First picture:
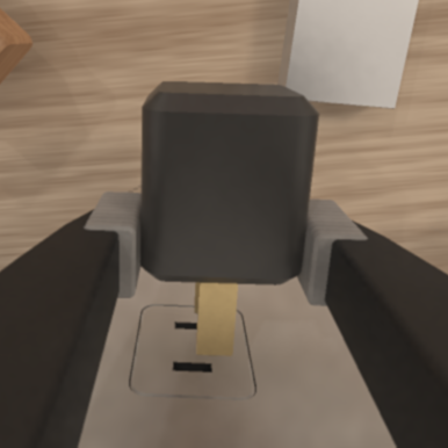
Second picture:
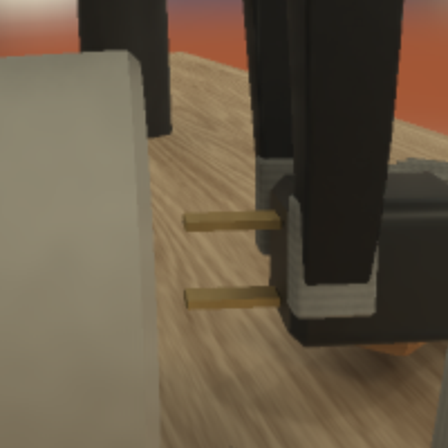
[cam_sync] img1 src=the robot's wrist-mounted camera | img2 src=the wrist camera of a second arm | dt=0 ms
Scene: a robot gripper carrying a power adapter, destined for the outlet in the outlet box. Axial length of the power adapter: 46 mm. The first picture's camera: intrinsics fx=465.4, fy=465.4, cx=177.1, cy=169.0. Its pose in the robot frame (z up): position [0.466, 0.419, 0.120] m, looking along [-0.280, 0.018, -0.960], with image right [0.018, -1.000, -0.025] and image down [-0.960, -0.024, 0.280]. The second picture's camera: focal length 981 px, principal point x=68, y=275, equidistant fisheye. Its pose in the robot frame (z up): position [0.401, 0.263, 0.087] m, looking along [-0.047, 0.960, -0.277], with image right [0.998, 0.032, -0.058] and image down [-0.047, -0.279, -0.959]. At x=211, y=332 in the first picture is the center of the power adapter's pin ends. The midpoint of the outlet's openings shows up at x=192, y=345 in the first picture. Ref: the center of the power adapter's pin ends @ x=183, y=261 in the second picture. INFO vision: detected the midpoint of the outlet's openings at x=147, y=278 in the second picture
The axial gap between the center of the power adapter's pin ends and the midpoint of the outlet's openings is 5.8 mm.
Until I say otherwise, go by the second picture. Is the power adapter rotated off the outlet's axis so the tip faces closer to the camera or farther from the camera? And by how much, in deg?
0°

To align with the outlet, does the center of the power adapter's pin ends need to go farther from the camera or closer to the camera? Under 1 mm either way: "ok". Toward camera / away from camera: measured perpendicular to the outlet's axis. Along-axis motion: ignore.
Farther

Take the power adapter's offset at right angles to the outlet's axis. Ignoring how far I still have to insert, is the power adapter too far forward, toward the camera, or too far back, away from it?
It's too far forward.

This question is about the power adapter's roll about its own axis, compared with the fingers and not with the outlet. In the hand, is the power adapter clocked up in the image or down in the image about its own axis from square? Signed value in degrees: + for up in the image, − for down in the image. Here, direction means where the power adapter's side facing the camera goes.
-1
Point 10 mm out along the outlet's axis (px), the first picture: x=194, y=301
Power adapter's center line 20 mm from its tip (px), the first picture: x=217, y=233
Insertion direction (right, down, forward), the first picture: [-0.03, 0.96, 0.28]
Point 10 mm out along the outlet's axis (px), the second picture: x=208, y=276
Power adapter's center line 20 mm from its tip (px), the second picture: x=307, y=257
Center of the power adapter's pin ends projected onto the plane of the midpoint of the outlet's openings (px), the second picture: x=147, y=262
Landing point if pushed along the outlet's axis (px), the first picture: x=210, y=358

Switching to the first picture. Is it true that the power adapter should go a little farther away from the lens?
Yes

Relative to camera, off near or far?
Near
